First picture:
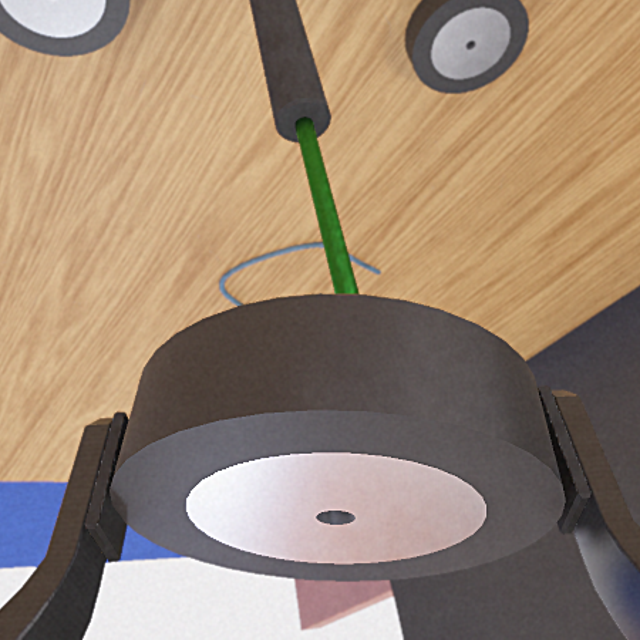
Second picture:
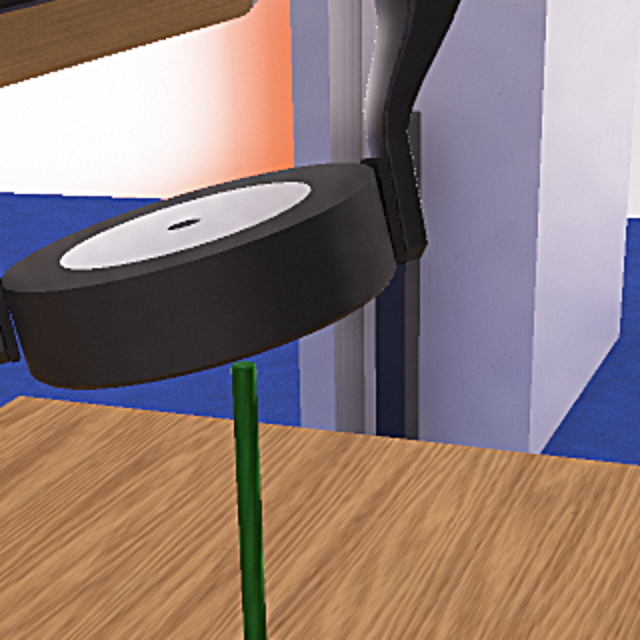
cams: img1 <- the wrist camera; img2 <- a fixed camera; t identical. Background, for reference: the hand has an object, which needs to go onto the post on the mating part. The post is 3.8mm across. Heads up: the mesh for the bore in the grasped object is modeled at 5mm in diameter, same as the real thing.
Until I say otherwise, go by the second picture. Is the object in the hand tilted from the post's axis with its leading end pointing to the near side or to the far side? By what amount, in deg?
near side, 3°

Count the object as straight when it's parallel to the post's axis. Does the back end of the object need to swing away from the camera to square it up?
No

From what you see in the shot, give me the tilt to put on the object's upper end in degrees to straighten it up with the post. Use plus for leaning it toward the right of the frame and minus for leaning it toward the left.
13°

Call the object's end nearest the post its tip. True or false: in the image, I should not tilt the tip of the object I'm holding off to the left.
False

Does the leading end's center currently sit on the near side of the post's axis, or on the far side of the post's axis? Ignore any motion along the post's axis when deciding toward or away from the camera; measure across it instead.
near side
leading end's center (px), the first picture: (336, 410)
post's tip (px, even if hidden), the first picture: (359, 340)
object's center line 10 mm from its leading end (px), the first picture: (336, 482)
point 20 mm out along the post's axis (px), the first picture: (394, 479)
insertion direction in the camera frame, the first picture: [-0.19, -0.74, 0.64]
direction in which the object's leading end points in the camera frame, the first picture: [0.02, -0.70, 0.72]
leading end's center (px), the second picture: (210, 318)
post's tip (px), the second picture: (243, 364)
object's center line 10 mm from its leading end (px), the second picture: (192, 253)
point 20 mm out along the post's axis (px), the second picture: (238, 233)
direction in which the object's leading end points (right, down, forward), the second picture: [0.29, 0.90, 0.34]
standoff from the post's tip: 8.5 mm
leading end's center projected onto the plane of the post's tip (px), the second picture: (213, 374)
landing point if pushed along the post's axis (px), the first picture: (325, 356)

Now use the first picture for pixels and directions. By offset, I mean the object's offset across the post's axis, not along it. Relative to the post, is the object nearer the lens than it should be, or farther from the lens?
Farther

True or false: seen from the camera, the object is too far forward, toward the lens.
False

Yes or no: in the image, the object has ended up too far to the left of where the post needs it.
Yes

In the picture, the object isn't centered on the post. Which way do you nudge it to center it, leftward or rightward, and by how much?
Rightward, 5.5 mm
